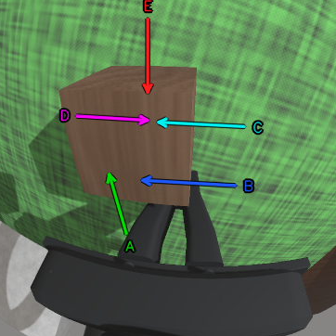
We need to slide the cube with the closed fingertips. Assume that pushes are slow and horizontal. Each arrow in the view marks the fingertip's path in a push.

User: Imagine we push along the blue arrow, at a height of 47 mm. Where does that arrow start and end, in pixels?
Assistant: From (235, 185) to (142, 180)

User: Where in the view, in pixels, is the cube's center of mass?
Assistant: (141, 126)

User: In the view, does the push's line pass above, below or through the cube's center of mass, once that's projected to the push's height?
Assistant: Below it

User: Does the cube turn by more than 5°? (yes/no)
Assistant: yes
